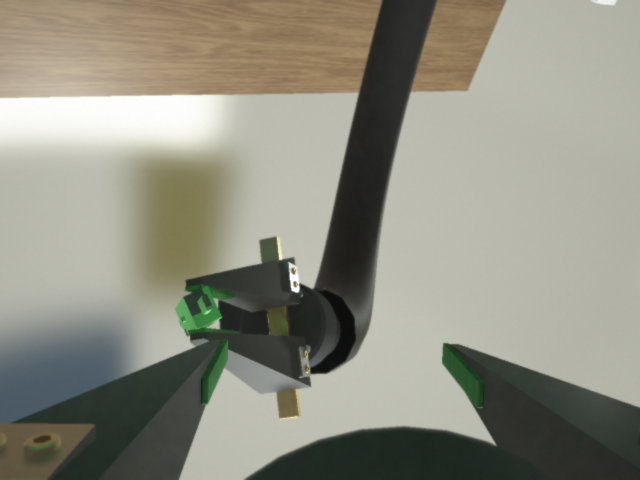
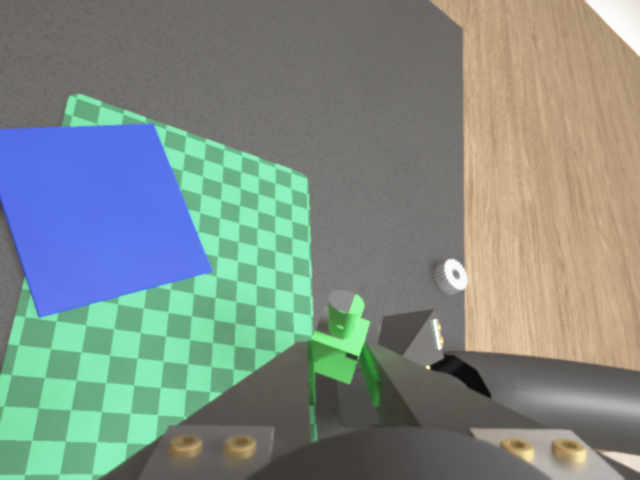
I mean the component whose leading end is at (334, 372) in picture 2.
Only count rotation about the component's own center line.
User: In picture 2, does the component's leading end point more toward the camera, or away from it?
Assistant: away

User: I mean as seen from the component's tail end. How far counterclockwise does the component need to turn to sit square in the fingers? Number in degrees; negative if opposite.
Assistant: 20
